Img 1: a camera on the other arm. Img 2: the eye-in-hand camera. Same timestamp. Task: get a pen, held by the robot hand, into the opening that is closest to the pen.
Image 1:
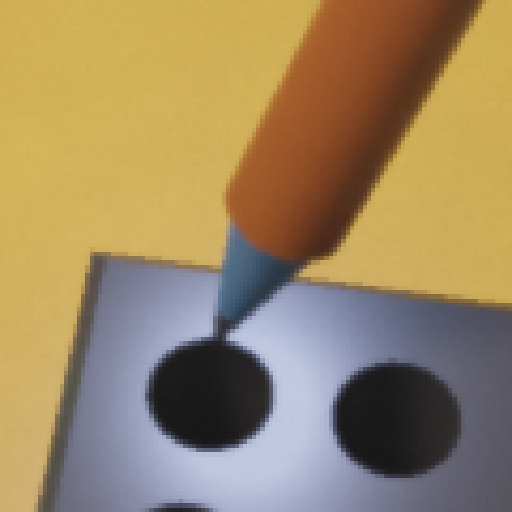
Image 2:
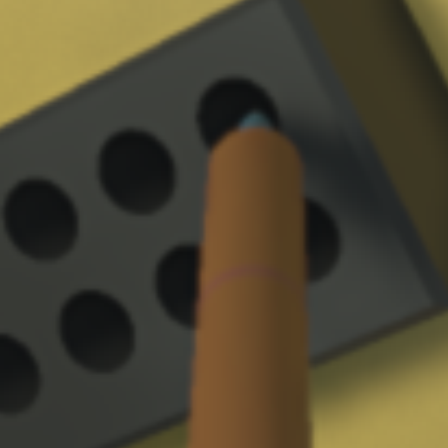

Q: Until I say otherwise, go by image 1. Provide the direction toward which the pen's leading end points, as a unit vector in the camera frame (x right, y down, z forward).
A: [-0.32, 0.63, 0.70]
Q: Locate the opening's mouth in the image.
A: (210, 394)
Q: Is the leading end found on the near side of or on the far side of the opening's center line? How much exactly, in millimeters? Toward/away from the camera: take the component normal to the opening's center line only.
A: far side, 3.8 mm
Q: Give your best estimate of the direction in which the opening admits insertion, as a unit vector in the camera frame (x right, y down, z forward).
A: [0.02, 0.50, 0.86]
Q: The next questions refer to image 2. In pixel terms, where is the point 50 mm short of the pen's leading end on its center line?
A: (252, 343)
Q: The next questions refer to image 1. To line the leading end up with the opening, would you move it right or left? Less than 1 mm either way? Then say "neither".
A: neither
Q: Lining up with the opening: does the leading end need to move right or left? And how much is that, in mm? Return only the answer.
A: left, 0.6 mm
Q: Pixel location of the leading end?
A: (217, 337)
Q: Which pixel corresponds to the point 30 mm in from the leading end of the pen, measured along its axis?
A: (361, 73)
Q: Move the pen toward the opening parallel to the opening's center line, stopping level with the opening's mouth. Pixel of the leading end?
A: (217, 352)
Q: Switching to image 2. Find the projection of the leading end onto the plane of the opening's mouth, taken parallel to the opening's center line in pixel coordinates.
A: (264, 108)
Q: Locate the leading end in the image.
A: (256, 113)
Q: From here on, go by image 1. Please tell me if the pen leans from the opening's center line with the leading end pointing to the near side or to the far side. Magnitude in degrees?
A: near side, 12°
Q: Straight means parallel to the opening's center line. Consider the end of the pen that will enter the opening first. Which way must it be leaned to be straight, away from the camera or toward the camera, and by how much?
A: Away from the camera, 12°
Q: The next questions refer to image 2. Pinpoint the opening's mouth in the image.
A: (238, 121)
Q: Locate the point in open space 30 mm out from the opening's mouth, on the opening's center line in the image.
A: (122, 194)
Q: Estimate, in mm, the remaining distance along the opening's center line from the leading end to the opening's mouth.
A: 2.6 mm
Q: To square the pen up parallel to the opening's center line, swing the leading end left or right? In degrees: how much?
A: right, 21°
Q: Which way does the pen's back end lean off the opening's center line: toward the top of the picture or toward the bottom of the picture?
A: down
